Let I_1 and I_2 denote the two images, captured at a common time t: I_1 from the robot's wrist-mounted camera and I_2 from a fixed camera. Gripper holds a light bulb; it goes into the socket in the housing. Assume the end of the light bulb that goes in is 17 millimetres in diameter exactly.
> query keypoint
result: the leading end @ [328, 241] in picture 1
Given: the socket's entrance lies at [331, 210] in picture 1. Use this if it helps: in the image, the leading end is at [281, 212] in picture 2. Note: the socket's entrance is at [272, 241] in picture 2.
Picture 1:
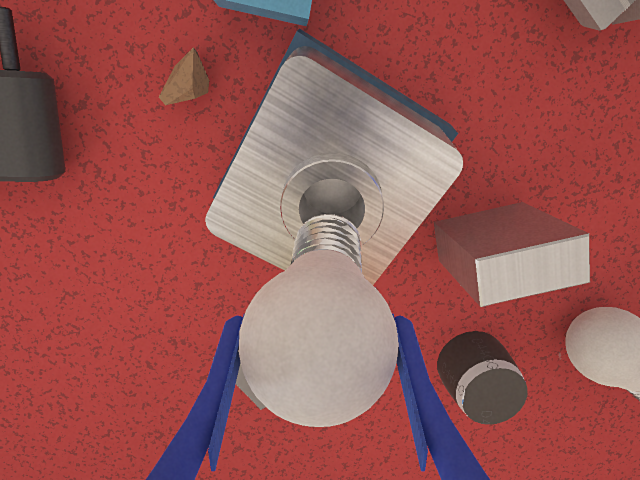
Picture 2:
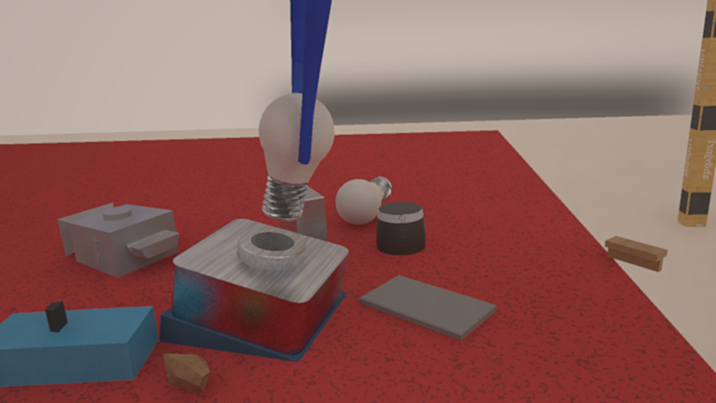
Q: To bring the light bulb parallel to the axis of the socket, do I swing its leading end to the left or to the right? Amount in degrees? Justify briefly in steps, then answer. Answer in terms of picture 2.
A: Leading end at [281, 212]
30 mm back along its center line: [294, 145]
If it were straight, that would be at [289, 143]
The difference has a component of 4.7 px to the right
At about 2.54 px/mm, that's 4.7 / 2.54 = 1.9 mm
Its rear end leans asin(1.9 / 30) = 4° that way, so its leading end points to the left
Answer: 4° right
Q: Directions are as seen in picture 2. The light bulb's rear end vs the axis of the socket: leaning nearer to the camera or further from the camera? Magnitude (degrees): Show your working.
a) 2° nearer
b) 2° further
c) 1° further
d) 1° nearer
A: If it were straight, the light bulb would be seen about 67° from end-on
It's seen about 66° from end-on
Its rear end leans 67 - 66 = 1° nearer to the camera, so its leading end points further from the camera
Answer: d
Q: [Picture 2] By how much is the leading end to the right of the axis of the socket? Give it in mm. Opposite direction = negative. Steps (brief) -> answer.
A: Leading end at [281, 212], socket at [272, 241]
Gap along the axis ≈ 13.6 mm
Pushed straight in, it lands at [278, 242]
Its miss has a component of 5.9 px to the right
Scale that way ≈ 2.37 px/mm
Offset = 5.9 / 2.37 = 2.5 mm
Answer: 2.5
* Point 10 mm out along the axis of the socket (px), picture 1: [331, 226]
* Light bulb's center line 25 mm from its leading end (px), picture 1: [322, 305]
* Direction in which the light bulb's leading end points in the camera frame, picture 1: [0.07, -0.53, 0.85]
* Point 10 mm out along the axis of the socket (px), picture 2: [275, 219]
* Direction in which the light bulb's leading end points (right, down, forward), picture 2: [-0.22, 0.91, 0.37]
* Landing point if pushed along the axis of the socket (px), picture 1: [329, 217]
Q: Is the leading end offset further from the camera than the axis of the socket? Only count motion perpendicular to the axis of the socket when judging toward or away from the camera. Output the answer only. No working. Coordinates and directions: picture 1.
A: Yes
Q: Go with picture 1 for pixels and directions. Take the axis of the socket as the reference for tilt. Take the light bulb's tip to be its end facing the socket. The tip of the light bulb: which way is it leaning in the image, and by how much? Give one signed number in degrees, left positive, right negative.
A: -2°
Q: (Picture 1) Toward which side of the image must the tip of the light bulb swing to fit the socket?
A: Left
